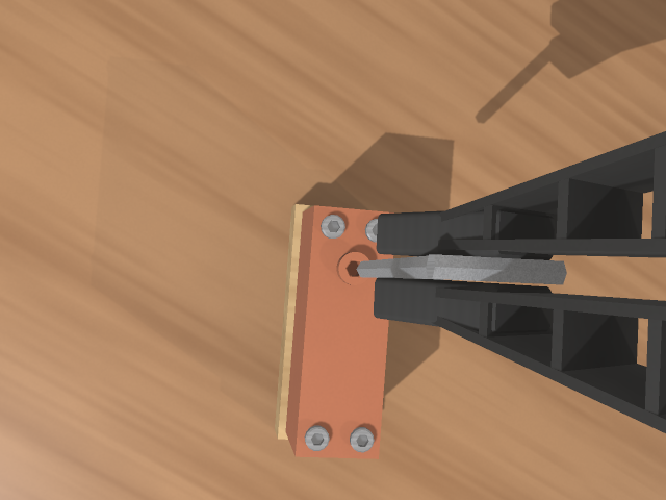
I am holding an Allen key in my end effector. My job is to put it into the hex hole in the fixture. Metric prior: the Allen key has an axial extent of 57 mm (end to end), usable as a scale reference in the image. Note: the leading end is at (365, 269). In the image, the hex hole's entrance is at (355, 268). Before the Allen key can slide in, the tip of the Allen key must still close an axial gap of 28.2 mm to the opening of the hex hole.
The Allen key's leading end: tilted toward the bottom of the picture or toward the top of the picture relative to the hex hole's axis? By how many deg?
1° down

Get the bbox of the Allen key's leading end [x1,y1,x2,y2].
[356, 261, 373, 277]

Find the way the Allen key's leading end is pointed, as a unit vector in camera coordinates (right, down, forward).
[-0.17, 0.03, 0.98]

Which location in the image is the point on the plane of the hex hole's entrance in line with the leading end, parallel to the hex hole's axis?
(342, 267)

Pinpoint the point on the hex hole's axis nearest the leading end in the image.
(379, 270)
